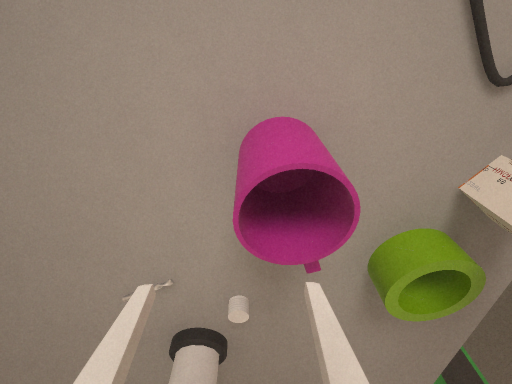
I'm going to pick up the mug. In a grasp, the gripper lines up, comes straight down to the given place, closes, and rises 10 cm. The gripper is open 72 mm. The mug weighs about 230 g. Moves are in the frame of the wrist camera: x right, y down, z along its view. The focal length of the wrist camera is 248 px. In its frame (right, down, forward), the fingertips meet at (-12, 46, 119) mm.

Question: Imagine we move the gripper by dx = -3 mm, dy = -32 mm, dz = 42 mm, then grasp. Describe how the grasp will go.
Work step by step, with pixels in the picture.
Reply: Open fingertips: (176, 214) and (287, 213)
Their height above the table: 87 mm
Way in: clear.
The fingers overlap it by 9 mm from their tips.
Width at the pads: 3 mm
Once gripped, the pads press on it head-on.
Weight: about 230 g
Center of mass: (287, 185), 40 mm horizontally from the middle of where it's gripped
The pads can hold that.
Answer: It's held firmly, and lifts cleanly.
